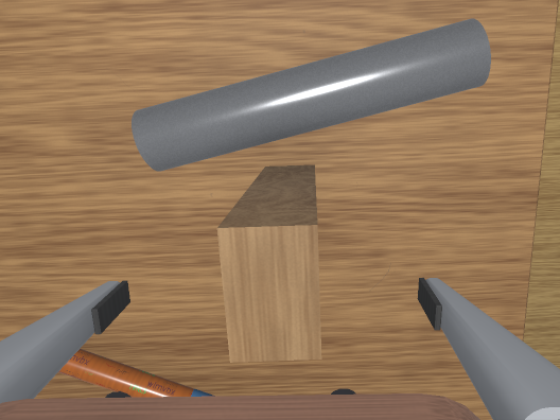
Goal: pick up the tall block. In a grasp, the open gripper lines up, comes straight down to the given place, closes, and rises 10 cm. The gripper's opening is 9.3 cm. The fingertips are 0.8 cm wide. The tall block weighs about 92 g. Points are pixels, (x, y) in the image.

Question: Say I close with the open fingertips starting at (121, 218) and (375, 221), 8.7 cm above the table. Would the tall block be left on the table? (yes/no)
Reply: no
